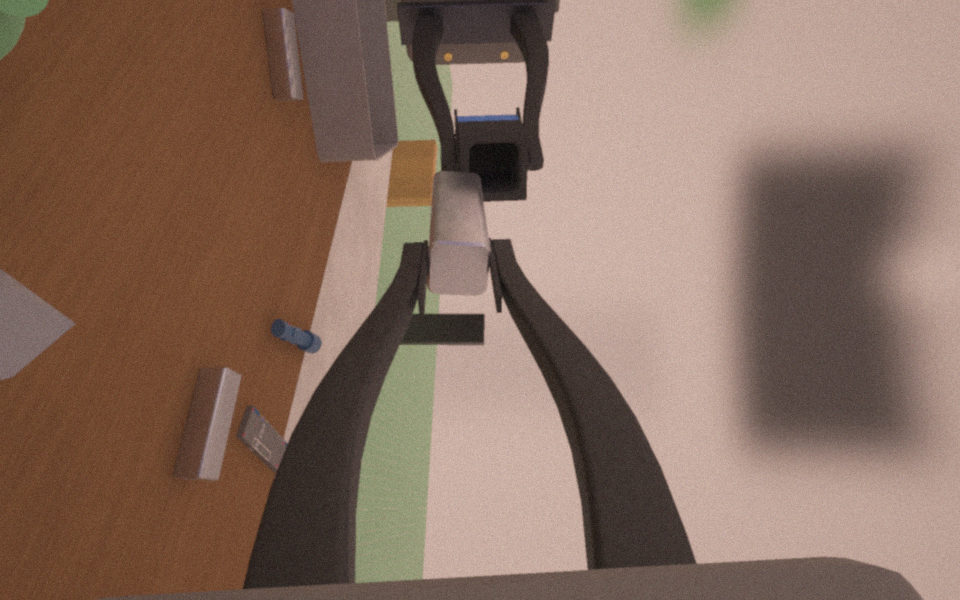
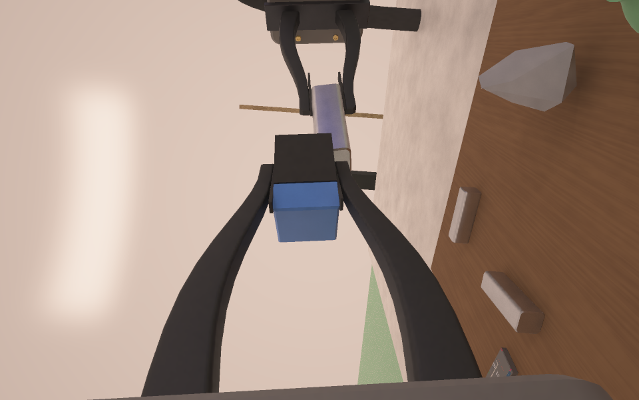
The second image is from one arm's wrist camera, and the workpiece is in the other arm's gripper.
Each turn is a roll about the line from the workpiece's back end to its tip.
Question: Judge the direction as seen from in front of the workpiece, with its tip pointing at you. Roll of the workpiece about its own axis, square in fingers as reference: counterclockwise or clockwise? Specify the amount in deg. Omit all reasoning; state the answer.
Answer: 5.6° counterclockwise
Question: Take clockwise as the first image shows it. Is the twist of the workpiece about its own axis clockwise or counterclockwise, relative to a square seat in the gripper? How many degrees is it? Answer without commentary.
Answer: 5.6° clockwise
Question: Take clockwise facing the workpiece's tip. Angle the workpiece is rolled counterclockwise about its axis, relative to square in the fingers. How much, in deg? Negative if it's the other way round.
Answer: 5.6
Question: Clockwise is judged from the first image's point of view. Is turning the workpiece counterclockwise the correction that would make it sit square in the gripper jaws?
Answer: Yes
